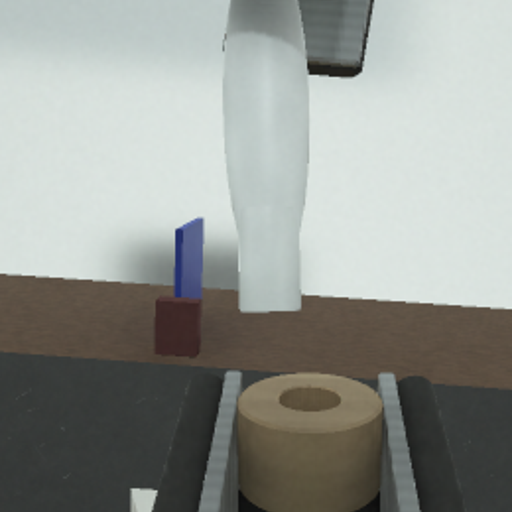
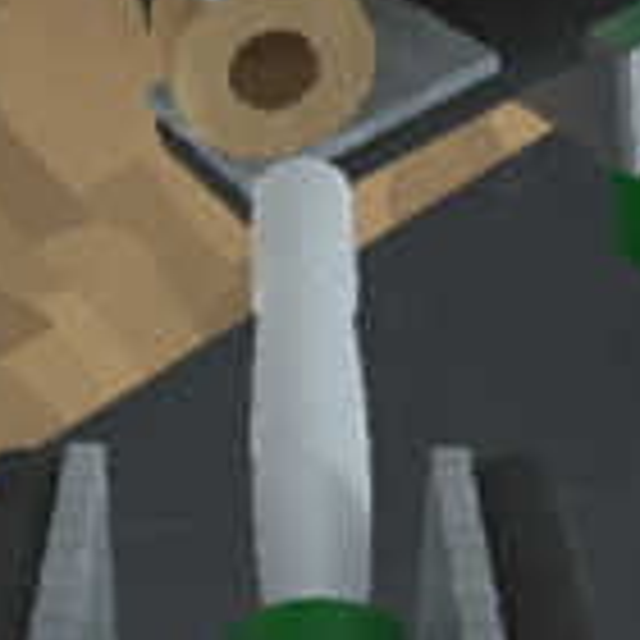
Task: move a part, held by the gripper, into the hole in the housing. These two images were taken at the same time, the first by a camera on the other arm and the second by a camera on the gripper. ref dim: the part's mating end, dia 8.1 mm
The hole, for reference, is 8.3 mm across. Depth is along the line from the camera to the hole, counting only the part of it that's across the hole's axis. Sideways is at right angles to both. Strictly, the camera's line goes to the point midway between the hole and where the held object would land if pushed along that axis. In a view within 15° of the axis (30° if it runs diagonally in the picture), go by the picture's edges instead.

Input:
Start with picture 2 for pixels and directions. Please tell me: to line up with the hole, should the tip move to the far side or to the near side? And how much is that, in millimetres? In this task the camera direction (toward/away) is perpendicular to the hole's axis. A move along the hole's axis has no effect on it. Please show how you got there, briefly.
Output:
Picture 2: tip at [302, 192], hole at [274, 72]
Picture 1: tip at [270, 311], hole at [309, 397]
Let g be the gap along the axis, d the offset away from picture 2's camera, and s the offset to the right in picture 2
s ≈ -2.1 mm
In picture 2 it looks 10.3 mm out along the axis: 0.54 g + 0.84 d + 0.01 s = 10.3
In picture 1 it looks 11.0 mm out along the axis: 0.92 g - 0.06 d - 0.38 s = 11.0
Solving: g = 11.4 mm, d = 5.0 mm
So: near side, 5.0 mm
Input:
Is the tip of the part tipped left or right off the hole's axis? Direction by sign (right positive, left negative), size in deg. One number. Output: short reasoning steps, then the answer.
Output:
Tip at [302, 192]
30 mm back along its center line: [310, 469]
If it were straight, that would be at [409, 438]
The difference has a component of 102.4 px left
At about 14.6 px/mm, that's 102.4 / 14.6 = 7.0 mm
Its rear end leans asin(7.0 / 30) = 13° that way, so its tip points right
So: 13
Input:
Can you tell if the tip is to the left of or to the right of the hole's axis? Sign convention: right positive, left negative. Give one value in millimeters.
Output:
-2.1
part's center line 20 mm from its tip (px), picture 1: [267, 160]
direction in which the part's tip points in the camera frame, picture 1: [0.02, 1.00, -0.07]
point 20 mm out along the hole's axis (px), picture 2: [332, 197]
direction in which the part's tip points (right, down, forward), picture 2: [0.02, -0.63, 0.78]
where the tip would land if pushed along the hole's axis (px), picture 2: [271, 123]
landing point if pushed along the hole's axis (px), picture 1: [270, 393]
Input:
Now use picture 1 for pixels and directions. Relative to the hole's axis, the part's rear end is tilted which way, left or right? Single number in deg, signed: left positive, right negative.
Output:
1
